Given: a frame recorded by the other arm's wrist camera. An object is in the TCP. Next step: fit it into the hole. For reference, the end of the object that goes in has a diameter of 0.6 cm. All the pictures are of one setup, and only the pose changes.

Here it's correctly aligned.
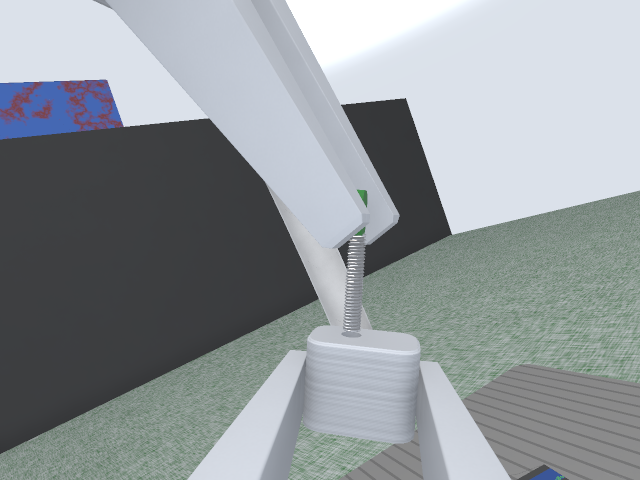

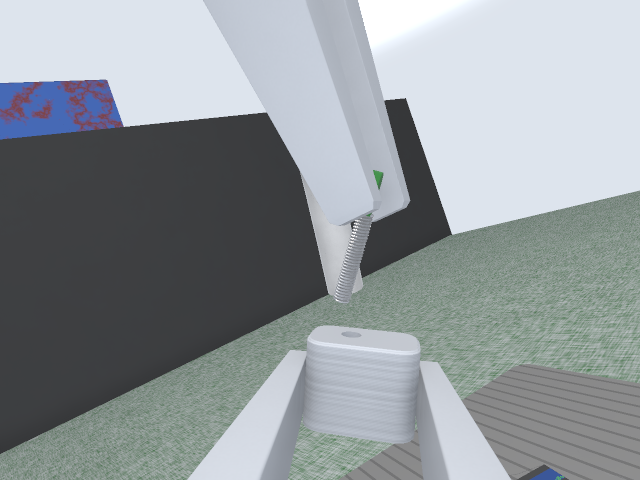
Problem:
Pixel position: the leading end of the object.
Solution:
(341,299)

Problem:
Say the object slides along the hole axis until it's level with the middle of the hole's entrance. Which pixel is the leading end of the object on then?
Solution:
(339,326)

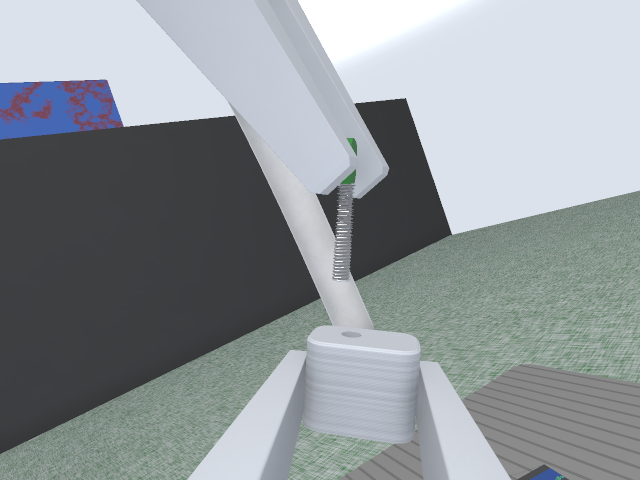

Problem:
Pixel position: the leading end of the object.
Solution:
(340,280)

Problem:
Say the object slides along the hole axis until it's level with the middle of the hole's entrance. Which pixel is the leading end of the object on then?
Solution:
(337,332)

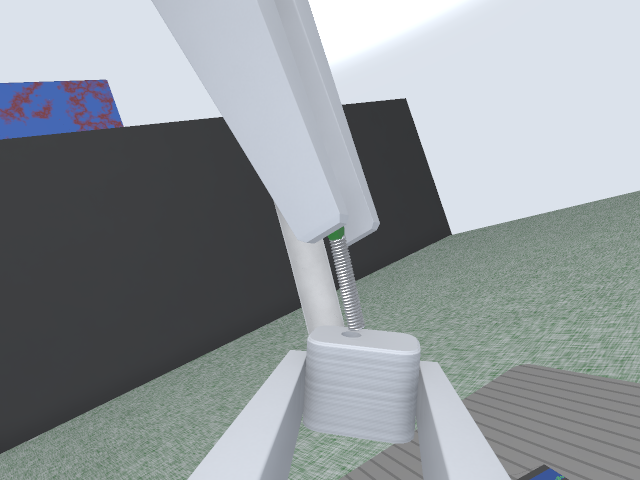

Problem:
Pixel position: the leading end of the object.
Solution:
(356,328)

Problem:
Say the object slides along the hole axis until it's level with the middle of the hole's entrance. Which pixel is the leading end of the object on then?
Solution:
(356,330)

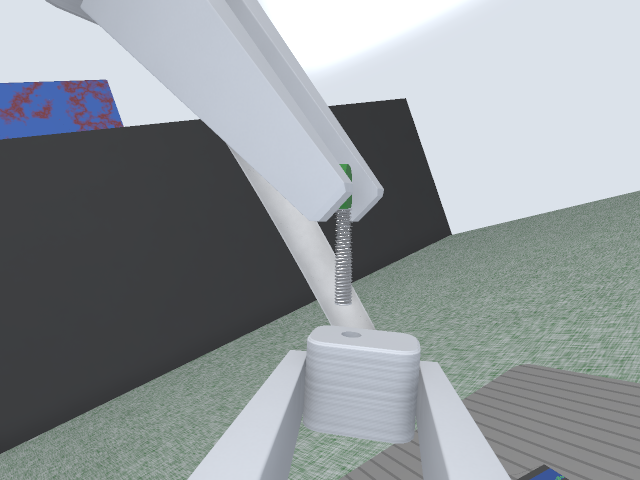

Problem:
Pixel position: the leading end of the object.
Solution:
(343,303)

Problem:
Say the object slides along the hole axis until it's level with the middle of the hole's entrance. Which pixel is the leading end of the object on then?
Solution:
(341,332)
